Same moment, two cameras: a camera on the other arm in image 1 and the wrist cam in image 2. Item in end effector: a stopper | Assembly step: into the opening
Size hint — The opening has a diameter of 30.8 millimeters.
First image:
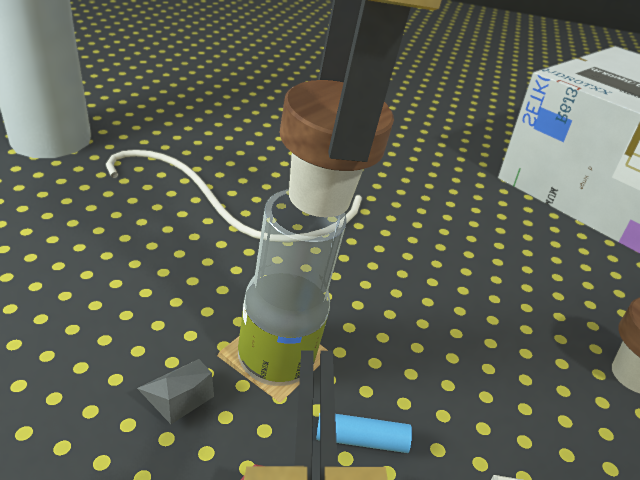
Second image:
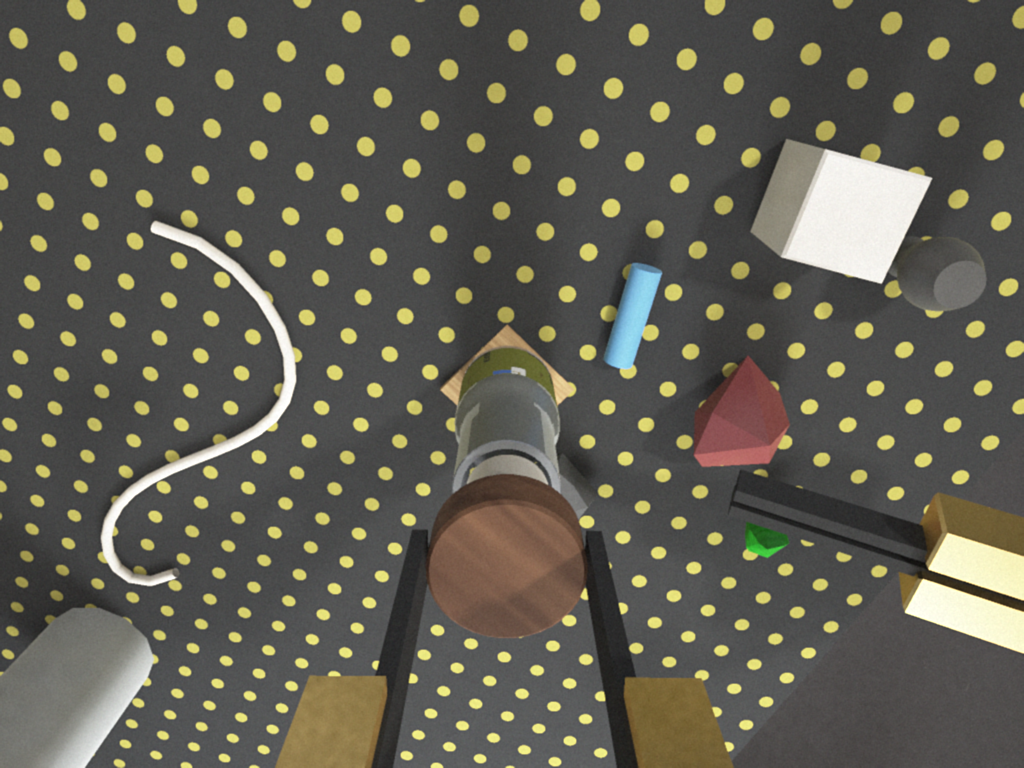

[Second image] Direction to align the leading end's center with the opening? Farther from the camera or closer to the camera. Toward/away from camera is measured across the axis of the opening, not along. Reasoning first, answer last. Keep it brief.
The second image: leading end at (507, 492), opening at (506, 490)
The first image: leading end at (319, 197), opening at (306, 213)
Let g be the gap along the axis, d the offset away from the second image's camera, and s the offset to the right in the second image
s ≈ 0.2 mm
In the second image it looks 0.7 mm out along the axis: 0.47 g + 0.88 d = 0.7
In the first image it looks 7.9 mm out along the axis: 0.79 g - 0.13 d - 0.6 s = 7.9
Solving: g = 9.5 mm, d = -4.3 mm
So: farther
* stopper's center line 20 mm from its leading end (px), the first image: (328, 158)
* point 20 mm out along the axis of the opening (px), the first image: (313, 176)
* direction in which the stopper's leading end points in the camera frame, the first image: [-0.18, 0.74, 0.64]
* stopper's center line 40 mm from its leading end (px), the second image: (506, 563)
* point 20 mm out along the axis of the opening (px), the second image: (506, 521)
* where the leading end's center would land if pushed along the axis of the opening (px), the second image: (507, 479)
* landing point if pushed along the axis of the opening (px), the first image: (315, 214)
